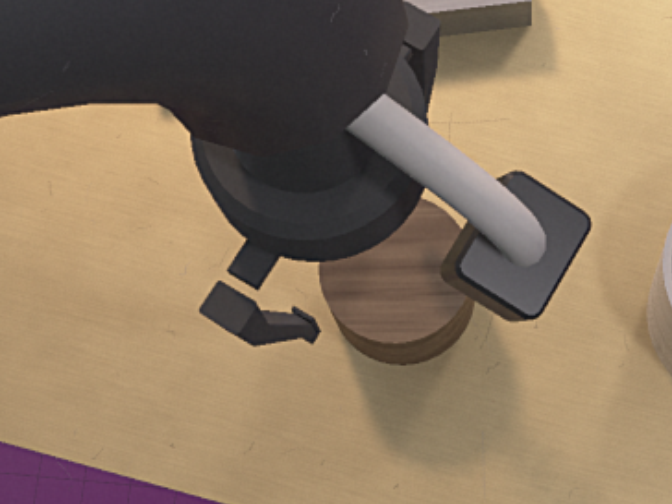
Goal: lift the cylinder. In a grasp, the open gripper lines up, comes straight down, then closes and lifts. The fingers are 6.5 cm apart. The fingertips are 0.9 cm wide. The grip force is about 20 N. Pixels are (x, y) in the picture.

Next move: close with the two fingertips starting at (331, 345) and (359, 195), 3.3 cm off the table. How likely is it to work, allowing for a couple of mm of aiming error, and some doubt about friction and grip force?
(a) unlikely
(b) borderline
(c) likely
b
